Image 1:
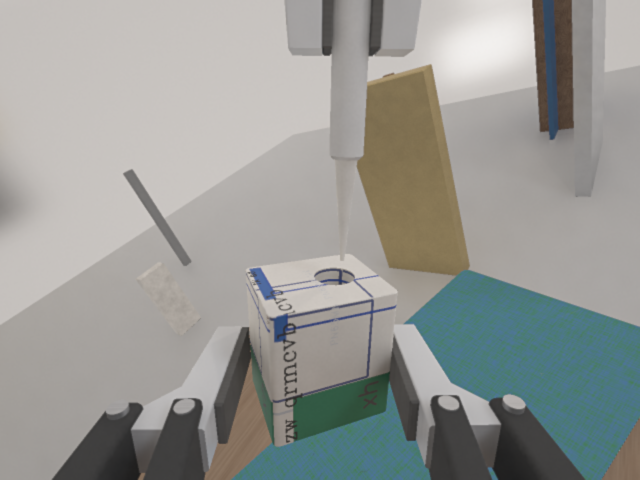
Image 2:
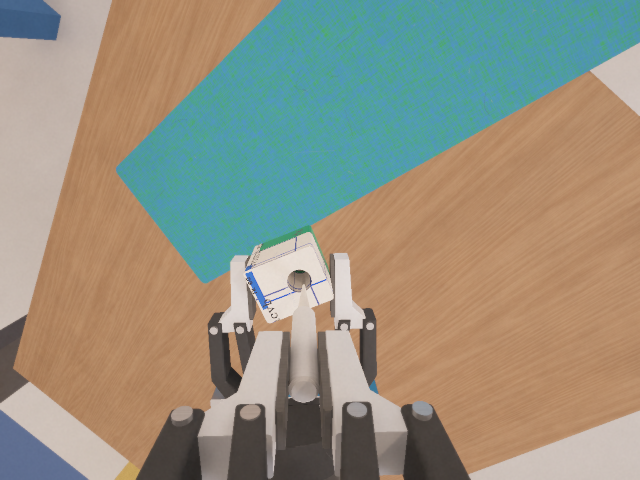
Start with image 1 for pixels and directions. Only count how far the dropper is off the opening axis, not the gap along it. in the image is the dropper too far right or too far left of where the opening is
too far right
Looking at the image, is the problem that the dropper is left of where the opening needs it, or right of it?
It's right of it.
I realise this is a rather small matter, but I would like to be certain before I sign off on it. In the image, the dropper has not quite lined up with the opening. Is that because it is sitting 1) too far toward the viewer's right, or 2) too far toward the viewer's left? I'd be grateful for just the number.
1
